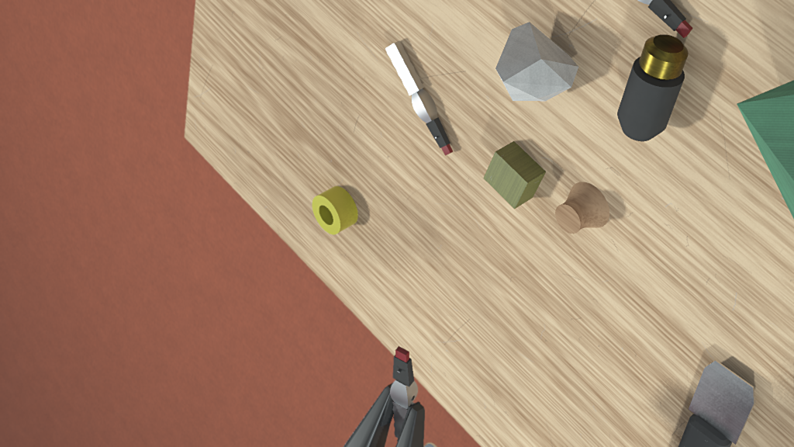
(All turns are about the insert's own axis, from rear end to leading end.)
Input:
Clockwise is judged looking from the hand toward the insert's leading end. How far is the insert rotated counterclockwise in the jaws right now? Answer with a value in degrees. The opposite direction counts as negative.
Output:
-13
